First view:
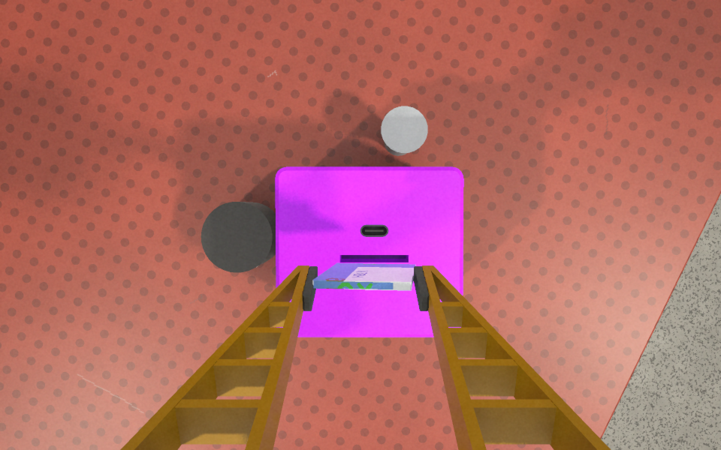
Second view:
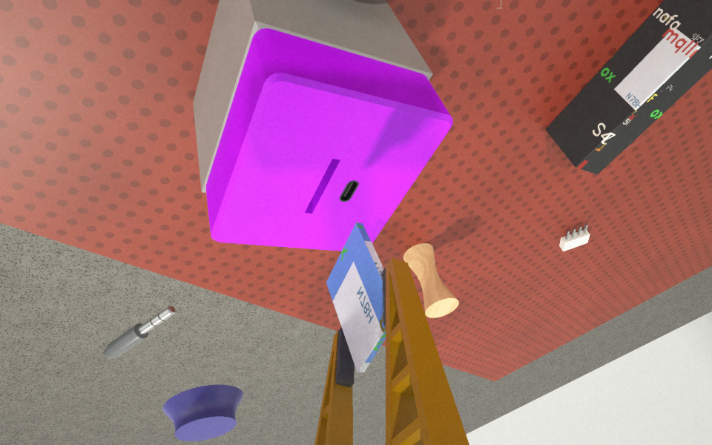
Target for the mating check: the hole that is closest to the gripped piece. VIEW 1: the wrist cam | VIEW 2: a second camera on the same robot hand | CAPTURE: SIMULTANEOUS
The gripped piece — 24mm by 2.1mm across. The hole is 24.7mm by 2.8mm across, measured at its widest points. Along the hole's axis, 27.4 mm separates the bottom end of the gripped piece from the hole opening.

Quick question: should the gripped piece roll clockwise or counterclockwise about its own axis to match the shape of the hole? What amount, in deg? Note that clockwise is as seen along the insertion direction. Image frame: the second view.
0.0°

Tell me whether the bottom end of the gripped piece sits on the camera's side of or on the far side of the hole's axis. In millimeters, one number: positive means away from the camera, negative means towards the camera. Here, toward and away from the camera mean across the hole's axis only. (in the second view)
0.2

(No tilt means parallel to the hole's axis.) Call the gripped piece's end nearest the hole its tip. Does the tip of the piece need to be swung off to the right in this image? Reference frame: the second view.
Yes.

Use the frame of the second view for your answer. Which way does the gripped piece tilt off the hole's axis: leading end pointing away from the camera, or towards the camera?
Away

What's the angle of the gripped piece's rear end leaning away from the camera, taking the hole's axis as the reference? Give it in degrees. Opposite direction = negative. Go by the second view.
-6.8

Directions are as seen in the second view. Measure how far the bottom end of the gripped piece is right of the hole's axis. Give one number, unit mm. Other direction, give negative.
0.3
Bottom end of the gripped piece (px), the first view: (375, 266)
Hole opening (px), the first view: (374, 258)
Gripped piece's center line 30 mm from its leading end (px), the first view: (362, 284)
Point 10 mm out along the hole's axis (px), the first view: (374, 261)
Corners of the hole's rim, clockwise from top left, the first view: (340, 254), (408, 254), (408, 262), (340, 262)
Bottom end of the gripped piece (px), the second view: (343, 253)
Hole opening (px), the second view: (321, 187)
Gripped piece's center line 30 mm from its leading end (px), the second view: (377, 337)
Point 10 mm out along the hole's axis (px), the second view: (328, 209)
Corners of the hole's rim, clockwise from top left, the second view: (332, 158), (340, 159), (312, 213), (304, 212)
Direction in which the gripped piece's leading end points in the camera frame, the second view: [-0.30, -0.65, 0.70]
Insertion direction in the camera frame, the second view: [-0.27, -0.74, 0.62]
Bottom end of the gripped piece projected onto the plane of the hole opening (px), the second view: (322, 187)
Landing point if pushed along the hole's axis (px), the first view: (374, 257)
